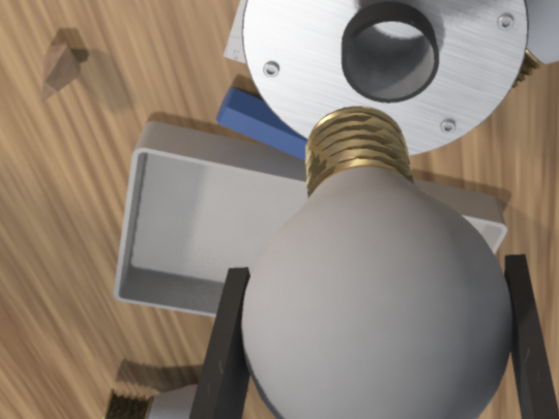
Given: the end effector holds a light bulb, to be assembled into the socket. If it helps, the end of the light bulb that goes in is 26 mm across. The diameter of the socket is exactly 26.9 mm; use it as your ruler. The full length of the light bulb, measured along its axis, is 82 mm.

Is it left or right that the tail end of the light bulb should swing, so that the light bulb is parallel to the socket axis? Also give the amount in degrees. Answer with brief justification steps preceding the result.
Leading end at (355, 145)
50 mm back along its center line: (374, 291)
If it were straight, that would be at (358, 292)
The difference has a component of 16.1 px right
At about 5.03 px/mm, that's 16.1 / 5.03 = 3.2 mm
Its tail end leans asin(3.2 / 50) = 4° that way, so its leading end points left
Answer: left, 4°

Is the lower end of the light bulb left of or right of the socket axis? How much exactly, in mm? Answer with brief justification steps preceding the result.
Leading end at (355, 145), socket at (390, 61)
Gap along the axis ≈ 42.8 mm
Pushed straight in, it lands at (354, 63)
Its miss has a component of 36.3 px left
Scale that way ≈ 3.25 px/mm
Offset = 36.3 / 3.25 = 11.2 mm
Answer: left, 11.2 mm
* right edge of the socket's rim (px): (434, 59)
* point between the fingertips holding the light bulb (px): (378, 284)
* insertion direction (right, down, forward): [-0.05, -0.58, 0.81]
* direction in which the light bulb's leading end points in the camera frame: [-0.11, -0.58, 0.81]
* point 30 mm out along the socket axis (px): (396, 115)
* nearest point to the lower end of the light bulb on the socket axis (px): (398, 142)
